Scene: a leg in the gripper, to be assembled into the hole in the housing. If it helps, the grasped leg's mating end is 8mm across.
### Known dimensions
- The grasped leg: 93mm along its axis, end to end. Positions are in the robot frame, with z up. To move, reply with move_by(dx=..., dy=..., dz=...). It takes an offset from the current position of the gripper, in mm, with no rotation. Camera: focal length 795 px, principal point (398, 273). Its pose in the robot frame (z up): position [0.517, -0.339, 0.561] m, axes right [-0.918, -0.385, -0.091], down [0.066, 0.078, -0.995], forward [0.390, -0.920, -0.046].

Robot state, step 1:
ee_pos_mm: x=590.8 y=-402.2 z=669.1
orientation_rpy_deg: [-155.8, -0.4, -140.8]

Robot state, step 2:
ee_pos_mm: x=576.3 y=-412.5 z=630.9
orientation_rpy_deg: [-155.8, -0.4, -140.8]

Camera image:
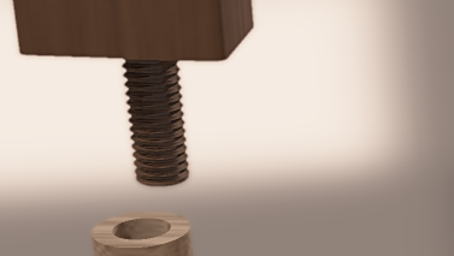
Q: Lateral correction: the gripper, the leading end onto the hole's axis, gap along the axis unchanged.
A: move_by(dx=2.7, dy=2.7, dz=-0.2)
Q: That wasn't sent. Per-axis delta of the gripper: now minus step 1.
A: x=-14.5 y=-10.3 z=-38.2
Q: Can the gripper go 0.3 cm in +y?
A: move_by(dx=0.0, dy=3.0, dz=0.0)
